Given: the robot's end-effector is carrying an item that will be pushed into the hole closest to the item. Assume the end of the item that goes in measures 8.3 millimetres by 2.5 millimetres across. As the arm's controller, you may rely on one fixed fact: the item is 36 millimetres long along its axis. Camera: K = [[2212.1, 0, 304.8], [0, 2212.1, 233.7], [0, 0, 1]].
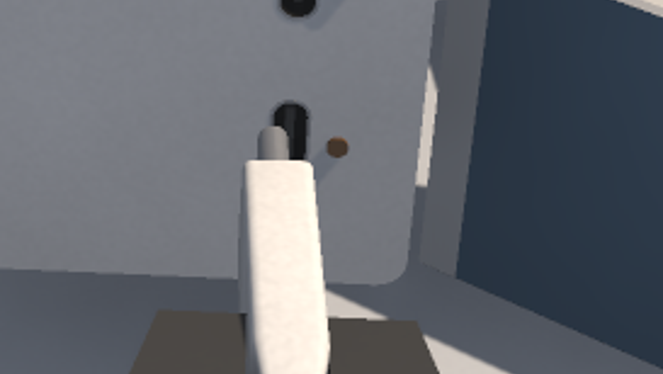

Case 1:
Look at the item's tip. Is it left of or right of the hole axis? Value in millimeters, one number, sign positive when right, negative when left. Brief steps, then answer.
Leading end at (270, 164), hole at (288, 143)
Gap along the axis ≈ 7.8 mm
Pushed straight in, it lands at (271, 113)
Its miss has a component of 17.5 px left
Scale that way ≈ 11.31 px/mm
Offset = 17.5 / 11.31 = 1.5 mm
So: -1.5

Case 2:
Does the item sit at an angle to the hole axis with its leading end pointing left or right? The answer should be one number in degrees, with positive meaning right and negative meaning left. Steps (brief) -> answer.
Leading end at (270, 164)
20 mm back along its center line: (281, 312)
If it were straight, that would be at (267, 313)
The difference has a component of 13.4 px right
At about 12.82 px/mm, that's 13.4 / 12.82 = 1.0 mm
Its back end leans asin(1.0 / 20) = 3° that way, so its leading end points left
So: -3

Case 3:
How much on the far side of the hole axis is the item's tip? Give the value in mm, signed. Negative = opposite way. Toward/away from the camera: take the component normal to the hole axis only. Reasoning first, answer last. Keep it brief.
Leading end at (270, 164), hole at (288, 143)
Gap along the axis ≈ 7.8 mm
Pushed straight in, it lands at (271, 113)
Its miss has a component of 30.5 px towards the camera
Scale that way ≈ 9.32 px/mm
Offset = 30.5 / 9.32 = 3.3 mm
So: -3.3

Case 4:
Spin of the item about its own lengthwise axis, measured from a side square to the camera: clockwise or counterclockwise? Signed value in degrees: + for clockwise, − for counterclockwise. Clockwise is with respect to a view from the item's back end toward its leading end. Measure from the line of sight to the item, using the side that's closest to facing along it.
6
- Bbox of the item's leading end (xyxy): [254, 124, 287, 203]
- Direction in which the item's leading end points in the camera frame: [-0.05, -0.60, 0.80]
